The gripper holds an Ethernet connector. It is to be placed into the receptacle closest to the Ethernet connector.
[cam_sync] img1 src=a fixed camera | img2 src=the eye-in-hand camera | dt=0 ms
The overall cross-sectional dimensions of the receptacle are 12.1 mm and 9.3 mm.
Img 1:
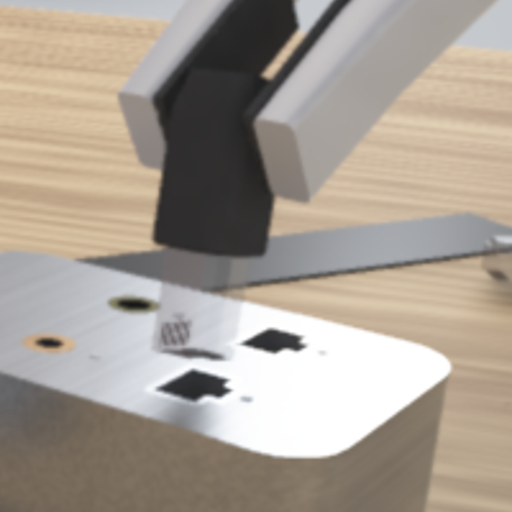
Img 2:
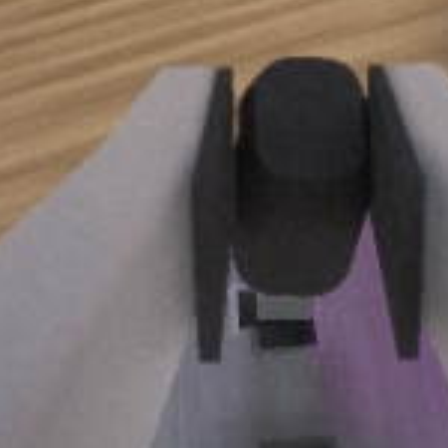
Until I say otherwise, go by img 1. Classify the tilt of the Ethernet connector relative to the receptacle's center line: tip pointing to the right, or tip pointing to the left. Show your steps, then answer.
Tip at (192, 353)
30 mm back along its center line: (225, 144)
If it were straight, that would be at (213, 148)
The difference has a component of 11.7 px to the right
At about 7.3 px/mm, that's 11.7 / 7.3 = 1.6 mm
Its tail end leans asin(1.6 / 30) = 3° that way, so its tip points to the left
So: left

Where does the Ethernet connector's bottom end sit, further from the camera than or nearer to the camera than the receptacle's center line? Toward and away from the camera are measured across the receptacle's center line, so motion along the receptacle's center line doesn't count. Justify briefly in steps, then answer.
Img 1: tip at (192, 353), receptacle at (193, 384)
Img 2: tip at (284, 275), receptacle at (283, 305)
Let g be the gap along the axis, d the offset away from img 1's camera, and s the offset to the right in img 1
s ≈ -0.7 mm
In img 1 it looks 4.5 mm out along the axis: 0.93 g + 0.36 d = 4.5
In img 2 it looks 3.7 mm out along the axis: 0.52 g - 0.73 d - 0.44 s = 3.7
Solving: g = 5.2 mm, d = -0.9 mm
So: nearer

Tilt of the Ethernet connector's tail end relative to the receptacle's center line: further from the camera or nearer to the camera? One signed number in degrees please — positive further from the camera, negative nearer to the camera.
12

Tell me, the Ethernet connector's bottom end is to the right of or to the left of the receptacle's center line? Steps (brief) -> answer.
Tip at (192, 353), receptacle at (193, 384)
Gap along the axis ≈ 5.2 mm
Pushed straight in, it lands at (188, 386)
Its miss has a component of 4.9 px to the left
Scale that way ≈ 6.95 px/mm
Offset = 4.9 / 6.95 = 0.7 mm
So: left

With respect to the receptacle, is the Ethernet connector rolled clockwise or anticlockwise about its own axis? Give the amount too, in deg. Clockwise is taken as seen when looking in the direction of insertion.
clockwise, 5 degrees
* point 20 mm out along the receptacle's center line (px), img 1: (207, 253)
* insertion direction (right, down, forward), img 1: [-0.04, 0.93, 0.37]
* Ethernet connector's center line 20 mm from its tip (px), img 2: (295, 207)
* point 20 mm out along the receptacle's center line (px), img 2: (282, 211)
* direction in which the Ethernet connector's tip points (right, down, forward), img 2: [-0.05, 0.49, 0.87]
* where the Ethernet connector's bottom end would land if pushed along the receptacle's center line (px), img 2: (284, 297)

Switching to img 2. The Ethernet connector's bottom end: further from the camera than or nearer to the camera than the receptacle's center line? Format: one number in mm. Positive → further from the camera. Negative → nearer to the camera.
1.2

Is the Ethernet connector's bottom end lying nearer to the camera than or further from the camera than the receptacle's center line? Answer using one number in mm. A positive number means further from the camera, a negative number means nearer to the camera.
1.2
